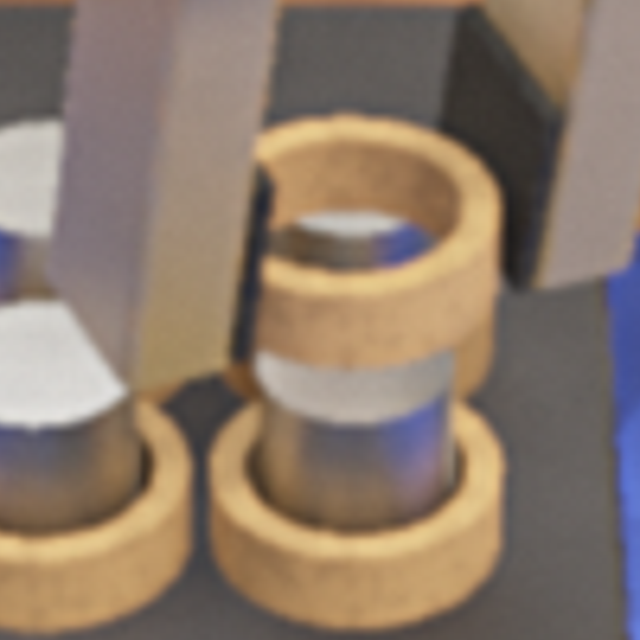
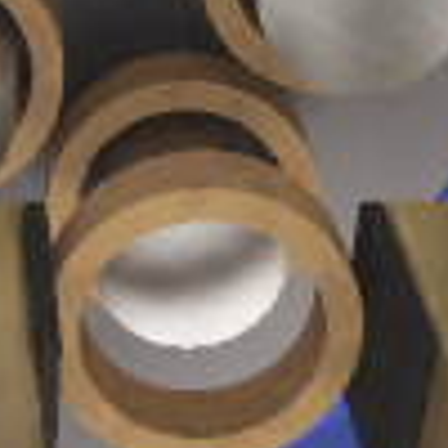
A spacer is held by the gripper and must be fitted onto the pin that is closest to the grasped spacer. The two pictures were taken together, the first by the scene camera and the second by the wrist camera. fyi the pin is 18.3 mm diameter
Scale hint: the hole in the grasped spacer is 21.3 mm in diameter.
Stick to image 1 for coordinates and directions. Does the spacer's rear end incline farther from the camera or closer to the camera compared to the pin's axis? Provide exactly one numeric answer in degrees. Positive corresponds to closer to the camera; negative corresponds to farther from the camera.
0

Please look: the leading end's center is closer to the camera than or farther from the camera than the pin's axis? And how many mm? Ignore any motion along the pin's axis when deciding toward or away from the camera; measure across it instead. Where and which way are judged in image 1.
1 mm farther

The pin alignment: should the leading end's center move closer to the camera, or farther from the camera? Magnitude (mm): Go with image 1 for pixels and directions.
1 mm closer

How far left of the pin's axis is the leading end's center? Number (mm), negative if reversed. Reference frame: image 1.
1
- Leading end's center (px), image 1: (348, 281)
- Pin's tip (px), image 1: (355, 361)
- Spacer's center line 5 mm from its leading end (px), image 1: (348, 237)
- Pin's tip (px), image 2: (189, 261)
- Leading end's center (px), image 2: (195, 288)
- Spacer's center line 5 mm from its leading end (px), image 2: (199, 314)
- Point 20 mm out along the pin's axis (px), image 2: (202, 364)
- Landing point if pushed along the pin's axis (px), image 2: (190, 248)
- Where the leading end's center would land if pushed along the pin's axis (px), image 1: (348, 354)
